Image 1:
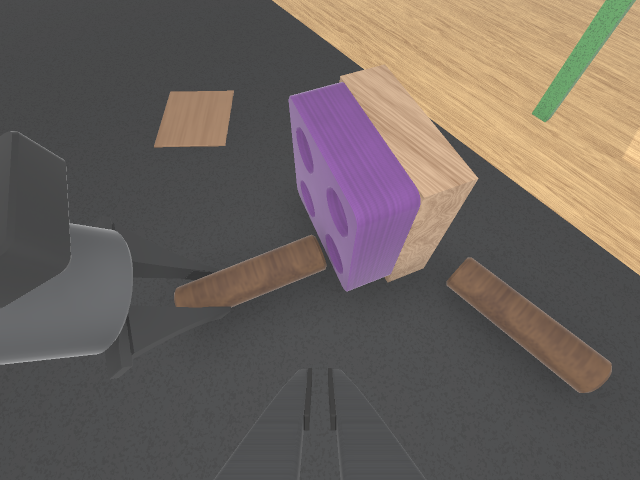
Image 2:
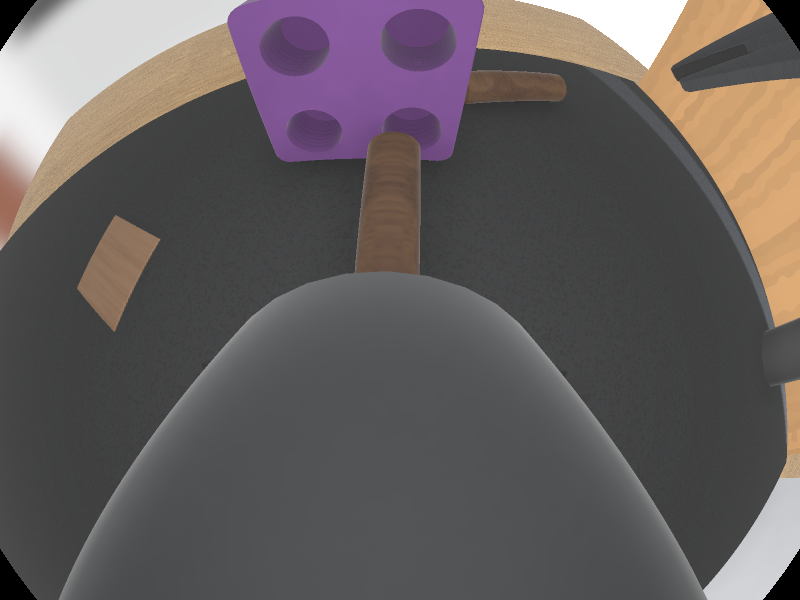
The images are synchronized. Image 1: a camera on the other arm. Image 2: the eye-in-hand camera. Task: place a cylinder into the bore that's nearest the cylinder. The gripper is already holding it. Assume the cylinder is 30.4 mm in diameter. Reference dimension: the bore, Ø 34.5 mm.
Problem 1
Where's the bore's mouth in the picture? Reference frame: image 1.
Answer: (334, 253)
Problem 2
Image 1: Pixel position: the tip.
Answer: (320, 251)
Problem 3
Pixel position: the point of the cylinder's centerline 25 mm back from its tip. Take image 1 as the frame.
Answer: (291, 262)
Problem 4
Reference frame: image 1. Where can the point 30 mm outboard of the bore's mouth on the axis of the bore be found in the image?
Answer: (298, 267)
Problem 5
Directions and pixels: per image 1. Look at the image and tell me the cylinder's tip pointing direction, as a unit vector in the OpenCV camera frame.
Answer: [0.93, -0.37, 0.09]
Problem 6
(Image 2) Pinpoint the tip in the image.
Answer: (394, 147)
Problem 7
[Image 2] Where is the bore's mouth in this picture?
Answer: (411, 130)
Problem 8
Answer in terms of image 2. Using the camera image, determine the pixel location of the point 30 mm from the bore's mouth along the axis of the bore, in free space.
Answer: (412, 166)
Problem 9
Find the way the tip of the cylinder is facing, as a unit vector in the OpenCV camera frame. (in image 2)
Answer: [0.04, -0.98, 0.22]
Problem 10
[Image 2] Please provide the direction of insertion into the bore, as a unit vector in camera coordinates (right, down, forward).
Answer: [0.02, -0.95, 0.32]
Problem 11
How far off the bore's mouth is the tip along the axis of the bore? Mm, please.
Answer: 7.5 mm
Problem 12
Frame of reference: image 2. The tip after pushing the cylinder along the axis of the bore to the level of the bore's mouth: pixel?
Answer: (394, 139)
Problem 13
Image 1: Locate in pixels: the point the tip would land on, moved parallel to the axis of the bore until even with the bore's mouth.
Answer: (329, 248)
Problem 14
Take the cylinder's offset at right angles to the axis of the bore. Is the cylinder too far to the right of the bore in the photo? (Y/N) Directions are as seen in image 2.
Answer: N
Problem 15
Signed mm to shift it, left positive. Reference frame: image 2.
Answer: -9.9 mm
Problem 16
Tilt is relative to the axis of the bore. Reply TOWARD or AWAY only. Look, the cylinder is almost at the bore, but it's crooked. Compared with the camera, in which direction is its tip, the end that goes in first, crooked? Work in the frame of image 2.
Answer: TOWARD
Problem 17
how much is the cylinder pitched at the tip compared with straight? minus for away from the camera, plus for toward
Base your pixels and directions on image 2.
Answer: +6°
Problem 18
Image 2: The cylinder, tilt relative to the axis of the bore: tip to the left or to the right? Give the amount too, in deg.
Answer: 1° right
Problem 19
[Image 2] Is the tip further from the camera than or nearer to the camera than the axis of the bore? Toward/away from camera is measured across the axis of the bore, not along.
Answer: Further
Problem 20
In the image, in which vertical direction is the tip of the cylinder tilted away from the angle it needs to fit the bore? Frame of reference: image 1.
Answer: Up
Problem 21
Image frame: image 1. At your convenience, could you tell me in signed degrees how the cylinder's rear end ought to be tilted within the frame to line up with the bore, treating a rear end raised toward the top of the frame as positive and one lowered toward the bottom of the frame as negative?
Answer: +2°
